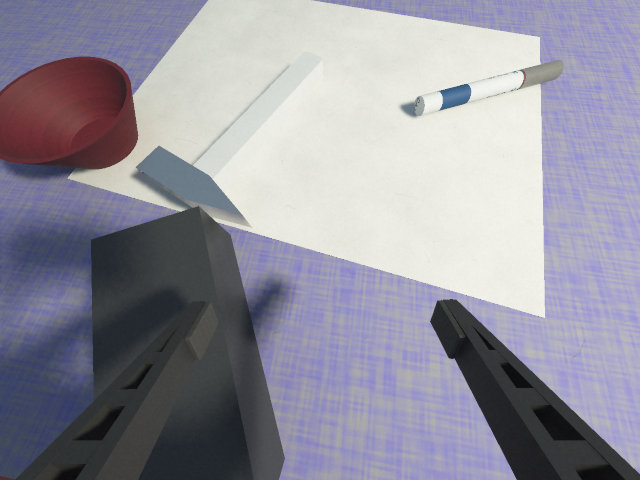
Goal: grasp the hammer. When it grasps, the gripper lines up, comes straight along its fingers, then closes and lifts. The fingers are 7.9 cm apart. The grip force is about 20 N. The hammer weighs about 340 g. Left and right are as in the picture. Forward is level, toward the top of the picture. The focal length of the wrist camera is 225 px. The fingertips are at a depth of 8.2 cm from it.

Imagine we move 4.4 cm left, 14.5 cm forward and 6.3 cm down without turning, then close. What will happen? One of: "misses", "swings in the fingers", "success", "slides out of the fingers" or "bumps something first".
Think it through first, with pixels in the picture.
Open fingertips: [224, 134] and [317, 132]
Their height above the table: 1.1 cm
Way in: a finger hits the hammer at [214, 143].
Answer: bumps something first

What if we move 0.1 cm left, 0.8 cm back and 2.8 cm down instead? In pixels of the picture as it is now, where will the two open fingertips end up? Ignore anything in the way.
[237, 330] and [405, 329]

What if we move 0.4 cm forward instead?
[217, 299] and [431, 298]

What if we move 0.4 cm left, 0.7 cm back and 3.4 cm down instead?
[236, 328] and [394, 327]
